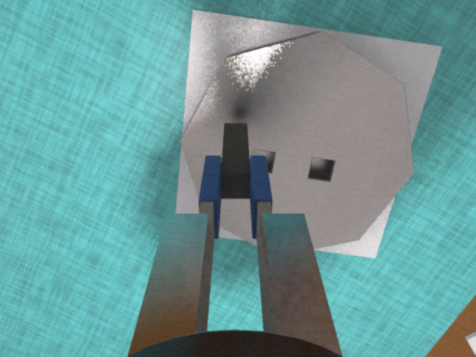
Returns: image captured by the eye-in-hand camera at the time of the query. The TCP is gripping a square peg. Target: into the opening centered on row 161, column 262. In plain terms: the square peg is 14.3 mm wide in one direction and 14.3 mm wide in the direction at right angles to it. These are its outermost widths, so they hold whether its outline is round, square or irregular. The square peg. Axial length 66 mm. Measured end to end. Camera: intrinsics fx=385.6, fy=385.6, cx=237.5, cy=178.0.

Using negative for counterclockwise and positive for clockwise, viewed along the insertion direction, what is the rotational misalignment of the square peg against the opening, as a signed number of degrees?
-7.4°
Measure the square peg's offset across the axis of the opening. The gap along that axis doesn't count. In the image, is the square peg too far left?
Yes
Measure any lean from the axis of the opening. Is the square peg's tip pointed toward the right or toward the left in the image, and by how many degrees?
Toward the left, 2.0°
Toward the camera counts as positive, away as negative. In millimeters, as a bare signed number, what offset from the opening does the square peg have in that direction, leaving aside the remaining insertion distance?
28.7
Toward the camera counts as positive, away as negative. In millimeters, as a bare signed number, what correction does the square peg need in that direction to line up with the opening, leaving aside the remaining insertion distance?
-28.7
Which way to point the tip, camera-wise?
Away from the camera.
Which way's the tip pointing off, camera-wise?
Toward the camera.
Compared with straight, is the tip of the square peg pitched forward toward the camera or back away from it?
The tip is pitched forward toward the camera.
